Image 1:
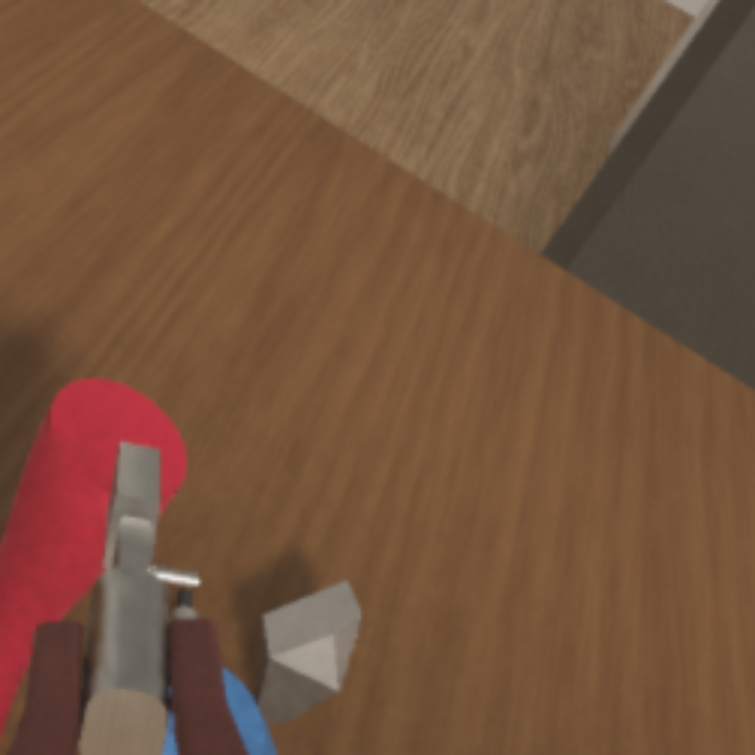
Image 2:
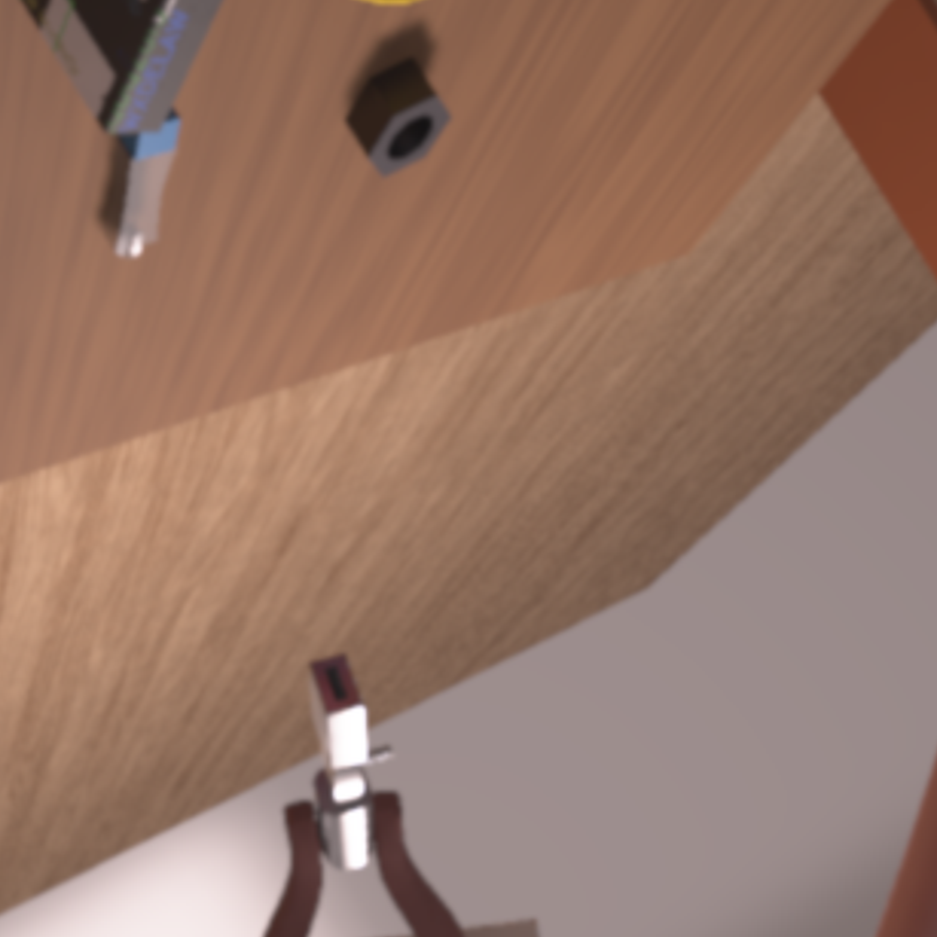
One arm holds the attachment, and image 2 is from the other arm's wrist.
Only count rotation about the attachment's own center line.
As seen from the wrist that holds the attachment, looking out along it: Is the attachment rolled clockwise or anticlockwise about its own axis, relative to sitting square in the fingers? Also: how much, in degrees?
10 deg clockwise

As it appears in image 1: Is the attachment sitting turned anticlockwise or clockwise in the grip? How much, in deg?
10 deg clockwise

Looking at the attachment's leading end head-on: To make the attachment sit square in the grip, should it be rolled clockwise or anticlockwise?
Clockwise

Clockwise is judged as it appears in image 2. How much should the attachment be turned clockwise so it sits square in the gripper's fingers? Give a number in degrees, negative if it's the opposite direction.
+10
